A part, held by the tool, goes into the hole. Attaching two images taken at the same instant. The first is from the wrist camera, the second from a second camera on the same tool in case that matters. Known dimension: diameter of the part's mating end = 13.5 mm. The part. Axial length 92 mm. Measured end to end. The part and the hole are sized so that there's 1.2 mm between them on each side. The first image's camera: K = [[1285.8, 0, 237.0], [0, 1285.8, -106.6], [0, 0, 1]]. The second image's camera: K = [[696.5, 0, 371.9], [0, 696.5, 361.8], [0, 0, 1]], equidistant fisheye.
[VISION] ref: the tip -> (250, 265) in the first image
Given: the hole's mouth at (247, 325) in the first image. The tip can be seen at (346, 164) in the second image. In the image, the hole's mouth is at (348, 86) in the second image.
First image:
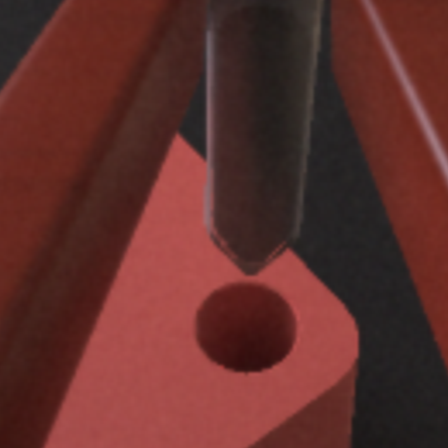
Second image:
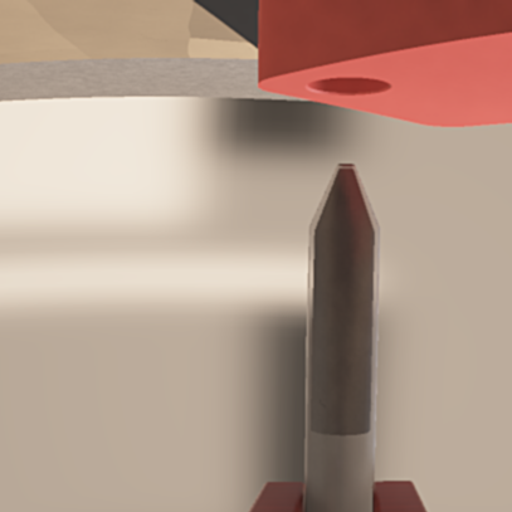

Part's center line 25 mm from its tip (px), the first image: (256, 165)
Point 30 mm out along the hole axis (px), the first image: (247, 200)
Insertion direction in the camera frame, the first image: [0.00, 0.80, 0.61]
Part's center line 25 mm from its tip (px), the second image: (343, 295)
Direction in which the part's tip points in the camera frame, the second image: [0.02, -1.00, -0.08]
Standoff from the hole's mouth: 15.5 mm
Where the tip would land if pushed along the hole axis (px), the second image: (346, 86)
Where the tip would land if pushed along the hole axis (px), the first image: (250, 327)

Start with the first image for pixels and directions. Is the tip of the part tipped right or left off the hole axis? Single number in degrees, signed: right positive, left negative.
-2

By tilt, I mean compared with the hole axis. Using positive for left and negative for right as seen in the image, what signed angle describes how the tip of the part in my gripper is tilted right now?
2°

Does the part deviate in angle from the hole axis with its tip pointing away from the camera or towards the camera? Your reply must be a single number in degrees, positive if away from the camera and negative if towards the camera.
5

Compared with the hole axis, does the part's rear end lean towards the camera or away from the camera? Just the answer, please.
Towards
